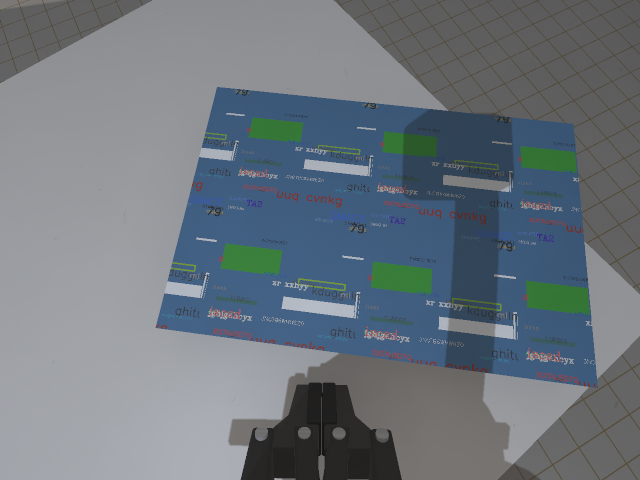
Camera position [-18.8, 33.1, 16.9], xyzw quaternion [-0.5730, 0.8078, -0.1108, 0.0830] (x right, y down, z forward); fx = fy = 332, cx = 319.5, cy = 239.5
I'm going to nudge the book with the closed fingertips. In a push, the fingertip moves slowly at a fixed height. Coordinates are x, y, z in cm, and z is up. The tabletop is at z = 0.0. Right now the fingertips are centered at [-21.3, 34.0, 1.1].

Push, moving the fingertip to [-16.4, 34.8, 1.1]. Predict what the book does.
It slides, and turns clockwise by about 15° (seen from above).
